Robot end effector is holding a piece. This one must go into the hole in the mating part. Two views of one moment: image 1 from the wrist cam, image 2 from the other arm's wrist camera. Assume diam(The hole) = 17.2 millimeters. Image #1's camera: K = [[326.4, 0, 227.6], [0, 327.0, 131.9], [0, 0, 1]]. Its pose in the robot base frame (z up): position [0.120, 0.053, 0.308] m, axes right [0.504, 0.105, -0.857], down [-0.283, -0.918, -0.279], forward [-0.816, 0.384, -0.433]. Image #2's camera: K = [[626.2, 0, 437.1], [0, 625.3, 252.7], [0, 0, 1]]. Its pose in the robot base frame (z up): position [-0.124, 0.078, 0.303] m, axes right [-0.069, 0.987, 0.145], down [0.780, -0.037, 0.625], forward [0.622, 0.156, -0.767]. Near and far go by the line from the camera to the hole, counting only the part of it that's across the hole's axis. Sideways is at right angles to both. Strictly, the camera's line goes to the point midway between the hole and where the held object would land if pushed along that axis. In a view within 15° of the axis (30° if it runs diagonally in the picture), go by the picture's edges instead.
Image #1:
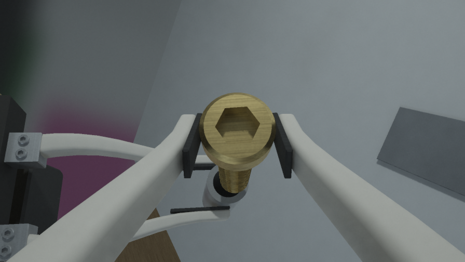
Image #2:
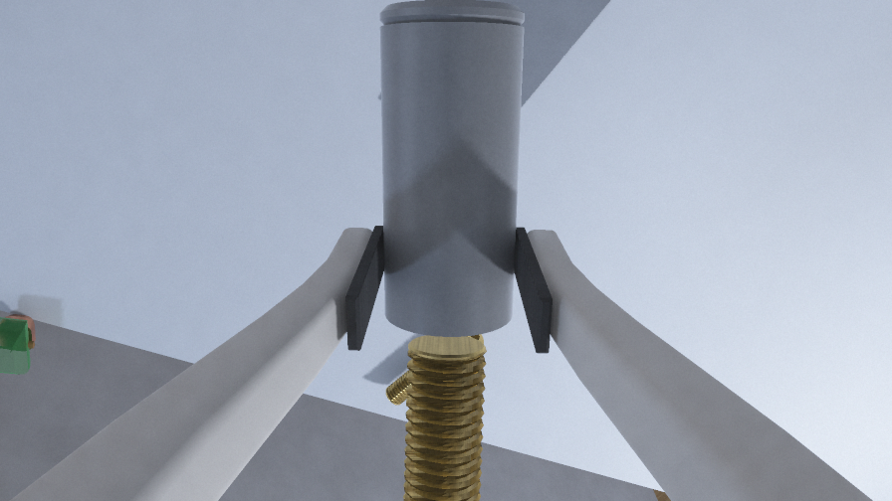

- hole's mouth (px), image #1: [227, 182]
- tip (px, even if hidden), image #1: [234, 179]
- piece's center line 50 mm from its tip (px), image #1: [235, 153]
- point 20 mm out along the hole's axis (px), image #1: [232, 173]
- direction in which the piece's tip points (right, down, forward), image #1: [0.01, 0.34, 0.94]
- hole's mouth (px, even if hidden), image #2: [448, 311]
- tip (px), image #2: [447, 344]
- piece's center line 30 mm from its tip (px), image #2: [442, 486]
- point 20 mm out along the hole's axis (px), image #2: [447, 406]
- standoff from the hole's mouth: 7.8 mm
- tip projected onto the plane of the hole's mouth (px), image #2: [447, 307]
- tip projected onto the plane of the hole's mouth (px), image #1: [232, 182]
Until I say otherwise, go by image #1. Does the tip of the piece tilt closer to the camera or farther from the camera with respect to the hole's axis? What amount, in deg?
farther, 5 degrees
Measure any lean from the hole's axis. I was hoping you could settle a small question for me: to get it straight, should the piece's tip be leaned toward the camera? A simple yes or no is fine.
Yes
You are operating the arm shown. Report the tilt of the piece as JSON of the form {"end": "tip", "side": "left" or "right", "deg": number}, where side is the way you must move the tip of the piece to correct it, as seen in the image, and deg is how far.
{"end": "tip", "side": "left", "deg": 6}
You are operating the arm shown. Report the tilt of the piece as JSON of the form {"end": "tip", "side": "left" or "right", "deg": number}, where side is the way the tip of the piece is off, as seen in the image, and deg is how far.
{"end": "tip", "side": "right", "deg": 6}
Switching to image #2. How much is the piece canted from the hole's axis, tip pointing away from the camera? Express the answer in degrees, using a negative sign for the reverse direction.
7
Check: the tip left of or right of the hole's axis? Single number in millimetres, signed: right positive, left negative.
-0.2
